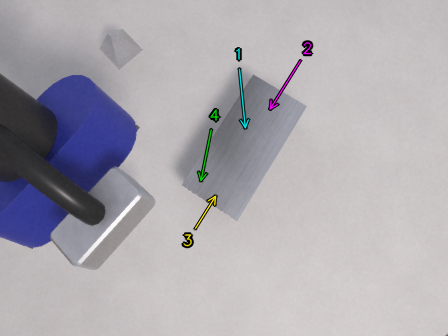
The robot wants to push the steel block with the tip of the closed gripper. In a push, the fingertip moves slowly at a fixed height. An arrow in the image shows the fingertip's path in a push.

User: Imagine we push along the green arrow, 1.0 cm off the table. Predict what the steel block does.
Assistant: It slides, and turns counterclockwise by about 10° (seen from above).
